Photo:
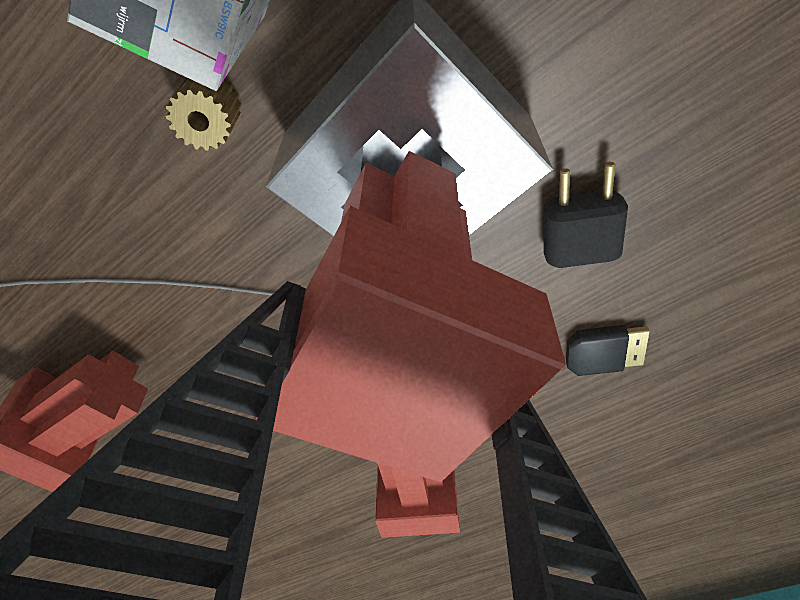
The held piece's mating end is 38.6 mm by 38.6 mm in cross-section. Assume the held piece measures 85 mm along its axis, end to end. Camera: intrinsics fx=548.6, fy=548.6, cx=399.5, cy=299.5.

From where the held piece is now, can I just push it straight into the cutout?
No. Twist the held piece 17° clockwise, as seen from its back end. Then push it straight in.
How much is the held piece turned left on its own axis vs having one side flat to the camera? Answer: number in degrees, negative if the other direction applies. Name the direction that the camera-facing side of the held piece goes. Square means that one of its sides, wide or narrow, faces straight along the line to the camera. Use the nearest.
-26
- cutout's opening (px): (401, 189)
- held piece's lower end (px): (405, 207)
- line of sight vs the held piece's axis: 31°
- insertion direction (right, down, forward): [0.00, -0.67, 0.74]
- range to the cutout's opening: 20.8 cm
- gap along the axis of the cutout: 14.6 mm
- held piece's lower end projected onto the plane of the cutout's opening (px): (405, 185)
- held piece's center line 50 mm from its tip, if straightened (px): (406, 303)
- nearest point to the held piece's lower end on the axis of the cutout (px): (401, 210)
